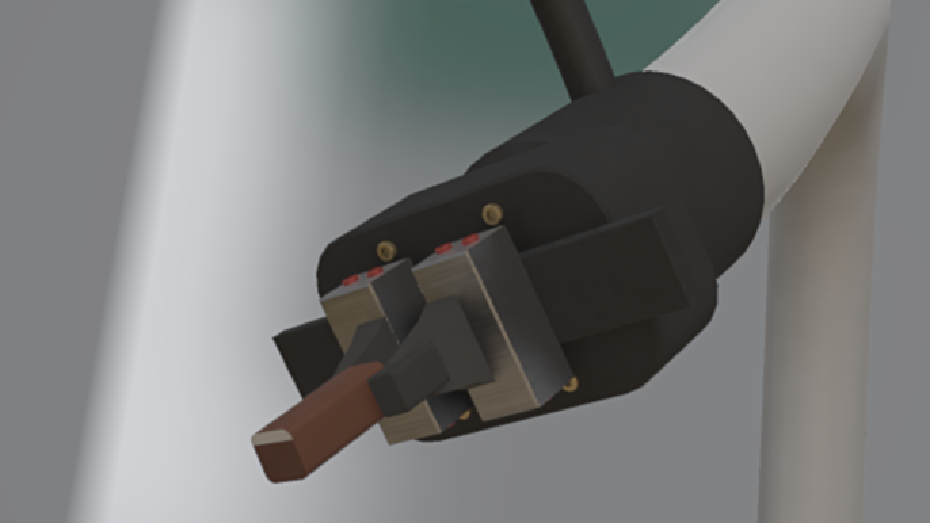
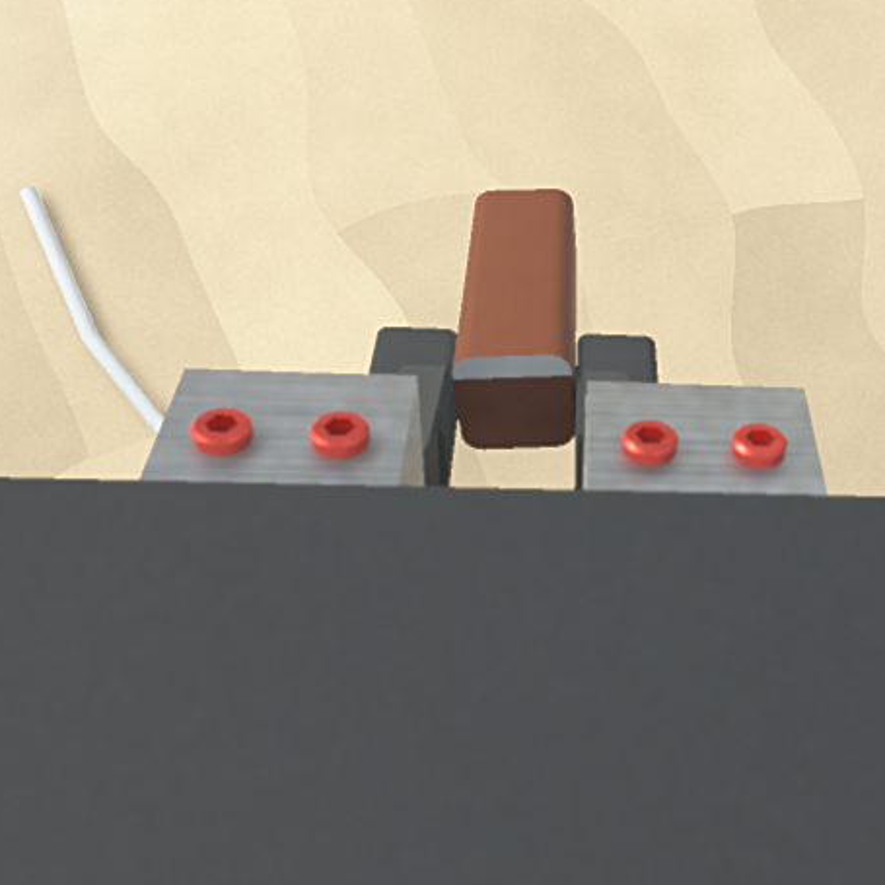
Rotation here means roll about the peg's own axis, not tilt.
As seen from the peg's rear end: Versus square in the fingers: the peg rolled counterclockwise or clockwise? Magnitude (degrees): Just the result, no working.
Counterclockwise, 5 deg
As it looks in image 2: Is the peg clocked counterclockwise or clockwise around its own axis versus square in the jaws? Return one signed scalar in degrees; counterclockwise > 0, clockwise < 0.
5
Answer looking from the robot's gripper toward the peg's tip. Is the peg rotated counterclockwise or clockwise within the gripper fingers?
Counterclockwise
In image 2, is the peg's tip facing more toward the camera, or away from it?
Away
